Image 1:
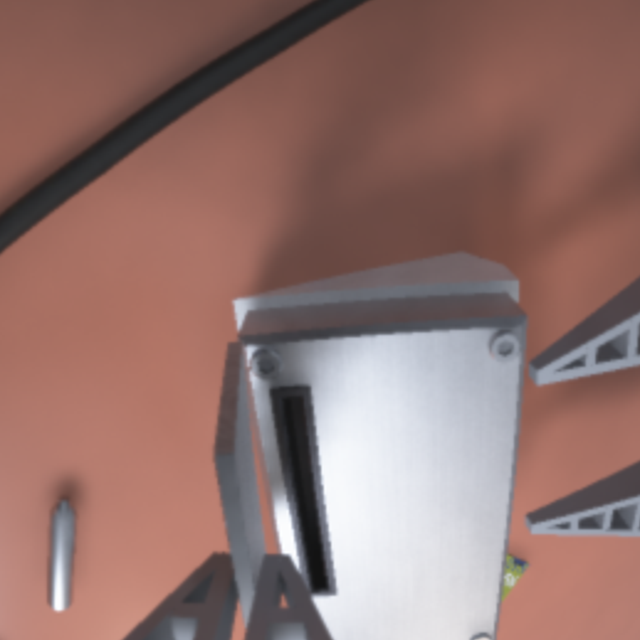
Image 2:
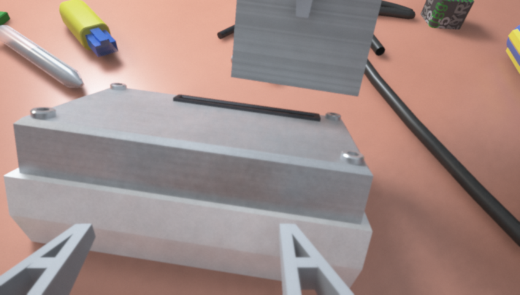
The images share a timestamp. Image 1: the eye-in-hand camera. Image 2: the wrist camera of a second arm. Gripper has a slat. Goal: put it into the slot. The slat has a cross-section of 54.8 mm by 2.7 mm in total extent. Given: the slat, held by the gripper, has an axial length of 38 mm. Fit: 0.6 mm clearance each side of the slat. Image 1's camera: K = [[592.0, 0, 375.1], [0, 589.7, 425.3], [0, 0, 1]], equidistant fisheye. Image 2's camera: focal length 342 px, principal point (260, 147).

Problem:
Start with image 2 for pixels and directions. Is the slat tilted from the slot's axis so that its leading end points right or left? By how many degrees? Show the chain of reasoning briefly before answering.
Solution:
Leading end at (293, 86)
20 mm back along its center line: (301, 37)
If it were straight, that would be at (301, 37)
The difference has a component of 0.2 px left
At about 2.46 px/mm, that's 0.2 / 2.46 = 0.1 mm
Its rear end leans asin(0.1 / 20) = 0° that way
=> 0°
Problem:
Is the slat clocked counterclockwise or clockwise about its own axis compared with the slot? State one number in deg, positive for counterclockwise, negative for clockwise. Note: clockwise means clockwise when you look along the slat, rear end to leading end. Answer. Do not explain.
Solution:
-4
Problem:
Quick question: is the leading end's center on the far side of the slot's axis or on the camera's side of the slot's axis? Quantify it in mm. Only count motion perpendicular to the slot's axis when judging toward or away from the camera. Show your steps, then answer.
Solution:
Image 2: leading end at (293, 86), slot at (247, 105)
Image 1: leading end at (249, 468), slot at (306, 507)
Let g be the gap along the axis, d the offset away from image 2's camera, and s the offset to the right in image 2
s ≈ 18.2 mm
In image 2 it looks 10.7 mm out along the axis: 0.97 g + 0.23 d - 0.01 s = 10.7
In image 1 it looks -11.9 mm across the axis (right is positive): -0.98 d - 0.18 s = -11.9
Solving: g = 9.1 mm, d = 8.8 mm
=> far side, 8.8 mm
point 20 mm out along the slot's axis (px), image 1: (304, 567)
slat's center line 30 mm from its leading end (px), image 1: (248, 571)
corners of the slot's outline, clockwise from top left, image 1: (281, 400), (300, 398), (327, 590), (312, 591)
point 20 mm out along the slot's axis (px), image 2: (252, 56)
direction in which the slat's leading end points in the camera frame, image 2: [-0.11, 0.89, 0.44]
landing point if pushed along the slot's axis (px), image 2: (290, 106)
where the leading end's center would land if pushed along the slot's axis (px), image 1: (253, 444)
